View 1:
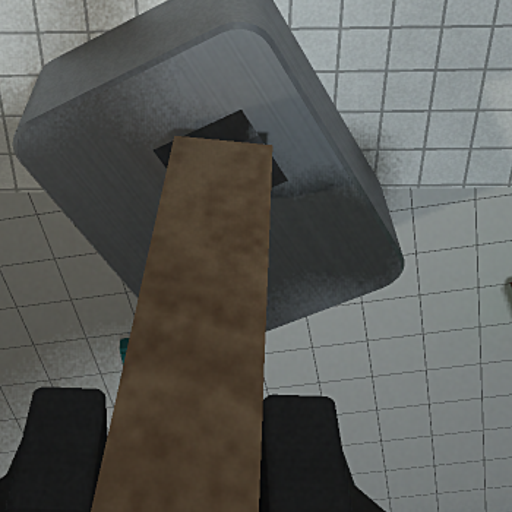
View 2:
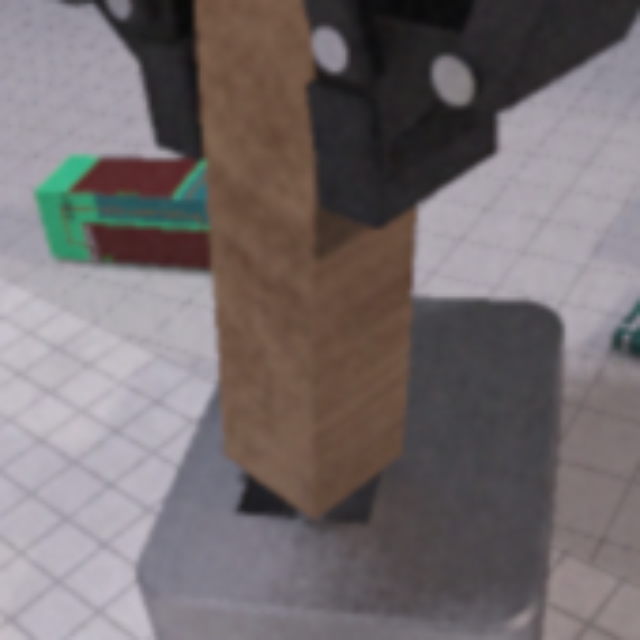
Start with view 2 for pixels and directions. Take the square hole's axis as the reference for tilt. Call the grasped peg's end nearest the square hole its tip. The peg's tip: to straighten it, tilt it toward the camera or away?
Toward, by 2°.

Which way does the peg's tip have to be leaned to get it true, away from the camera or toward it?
Toward

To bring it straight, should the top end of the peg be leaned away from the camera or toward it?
Lean it 2 degrees away from the camera.

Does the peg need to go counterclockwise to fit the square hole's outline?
Yes

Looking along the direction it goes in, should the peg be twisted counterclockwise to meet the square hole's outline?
Yes.

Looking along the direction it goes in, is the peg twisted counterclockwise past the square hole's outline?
No.

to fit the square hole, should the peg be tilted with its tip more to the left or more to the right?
right
